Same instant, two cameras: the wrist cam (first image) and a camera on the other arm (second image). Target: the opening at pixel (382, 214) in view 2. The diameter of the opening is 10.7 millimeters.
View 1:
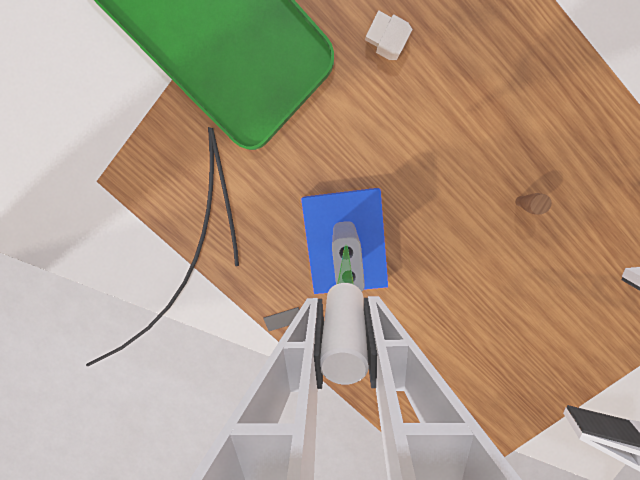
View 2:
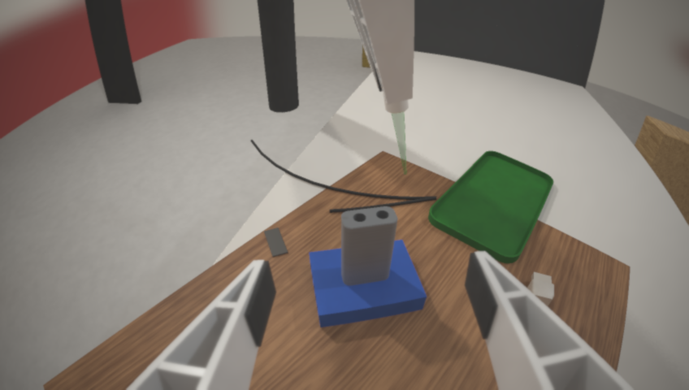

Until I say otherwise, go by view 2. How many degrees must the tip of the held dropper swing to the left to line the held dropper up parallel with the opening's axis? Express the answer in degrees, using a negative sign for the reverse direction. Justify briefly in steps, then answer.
Tip at (405, 174)
50 mm back along its center line: (398, 114)
If it were straight, that would be at (412, 114)
The difference has a component of 14.5 px to the left
At about 1.45 px/mm, that's 14.5 / 1.45 = 10.0 mm
Its rear end leans asin(10.0 / 50) = 12° that way, so its tip points to the right
Answer: 12
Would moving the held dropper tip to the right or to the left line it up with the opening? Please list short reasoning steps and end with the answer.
Tip at (405, 174), opening at (382, 214)
Gap along the axis ≈ 38.8 mm
Pushed straight in, it lands at (400, 212)
Its miss has a component of 17.1 px to the right
Scale that way ≈ 1.2 px/mm
Offset = 17.1 / 1.2 = 14.3 mm
Answer: left
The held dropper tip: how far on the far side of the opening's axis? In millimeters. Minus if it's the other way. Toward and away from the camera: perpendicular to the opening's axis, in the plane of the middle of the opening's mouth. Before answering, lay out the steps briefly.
View 2: tip at (405, 174), opening at (382, 214)
View 1: tip at (346, 245), opening at (346, 252)
Let g be the gap along the axis, d the offset away from view 2's camera, and s the offset to the right in view 2
s ≈ 14.2 mm
In view 2 it looks 32.4 mm out along the axis: 0.76 g + 0.65 d - 0.02 s = 32.4
In view 1 it looks 0.5 mm across the axis (right is positive): -0.93 d + 0.37 s = 0.5
Solving: g = 38.6 mm, d = 5.1 mm
Answer: 5.1
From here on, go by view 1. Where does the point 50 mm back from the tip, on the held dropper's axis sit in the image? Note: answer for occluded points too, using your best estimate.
(345, 291)
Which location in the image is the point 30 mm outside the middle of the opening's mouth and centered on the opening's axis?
(347, 265)
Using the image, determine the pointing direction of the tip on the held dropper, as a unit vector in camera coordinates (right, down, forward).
[0.09, -0.41, 0.91]
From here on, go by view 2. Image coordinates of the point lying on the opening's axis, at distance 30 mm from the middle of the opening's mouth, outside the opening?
(385, 185)
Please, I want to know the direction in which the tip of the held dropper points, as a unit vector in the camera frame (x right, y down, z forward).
[0.20, 0.79, 0.59]
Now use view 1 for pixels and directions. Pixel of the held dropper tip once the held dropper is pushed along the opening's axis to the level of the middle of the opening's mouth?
(344, 233)
